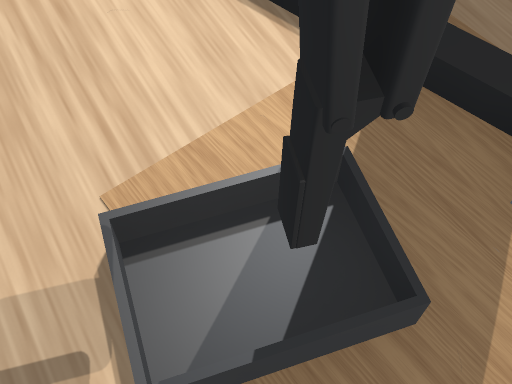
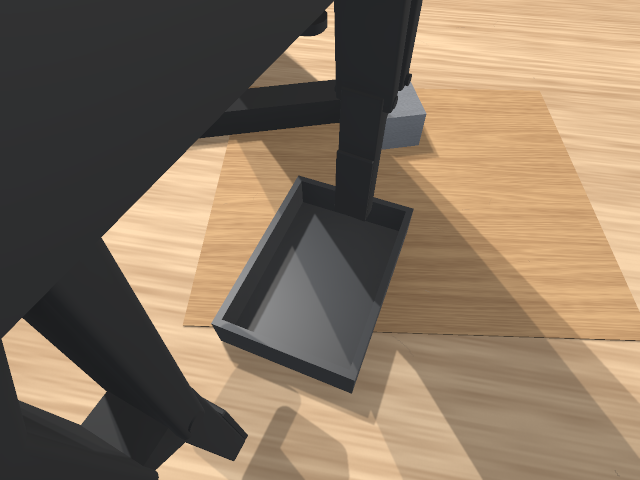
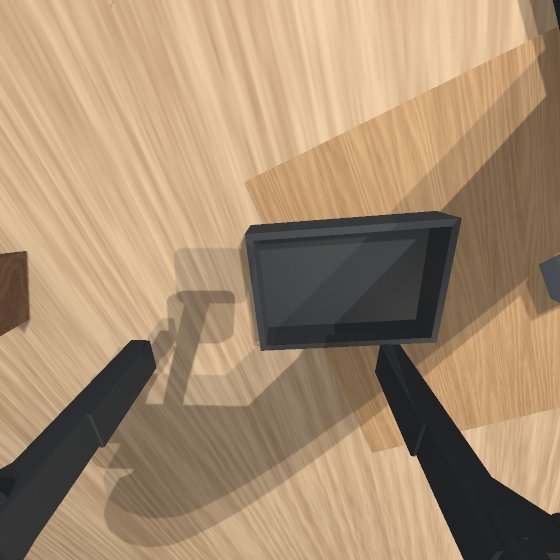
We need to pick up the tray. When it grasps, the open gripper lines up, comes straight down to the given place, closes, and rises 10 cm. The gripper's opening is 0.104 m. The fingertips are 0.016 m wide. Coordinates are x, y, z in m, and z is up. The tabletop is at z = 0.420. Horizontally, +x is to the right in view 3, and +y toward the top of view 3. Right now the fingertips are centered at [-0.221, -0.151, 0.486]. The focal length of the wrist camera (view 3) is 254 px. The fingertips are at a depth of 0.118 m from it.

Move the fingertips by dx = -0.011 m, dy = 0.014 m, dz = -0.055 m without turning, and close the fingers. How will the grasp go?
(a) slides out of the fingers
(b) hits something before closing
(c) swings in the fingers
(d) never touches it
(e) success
e

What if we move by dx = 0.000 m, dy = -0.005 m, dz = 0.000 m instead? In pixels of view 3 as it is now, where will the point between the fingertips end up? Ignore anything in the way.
[264, 364]

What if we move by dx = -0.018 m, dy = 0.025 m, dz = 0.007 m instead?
[217, 318]

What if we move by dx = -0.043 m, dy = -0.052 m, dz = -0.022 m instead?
[201, 396]

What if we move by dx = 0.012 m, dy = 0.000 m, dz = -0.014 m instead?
[290, 338]

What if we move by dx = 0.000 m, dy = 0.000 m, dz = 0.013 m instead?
[261, 376]

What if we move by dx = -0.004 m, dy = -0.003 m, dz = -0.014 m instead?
[259, 341]

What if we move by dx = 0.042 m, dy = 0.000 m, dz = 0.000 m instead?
[356, 357]

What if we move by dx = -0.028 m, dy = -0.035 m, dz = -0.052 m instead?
[232, 345]
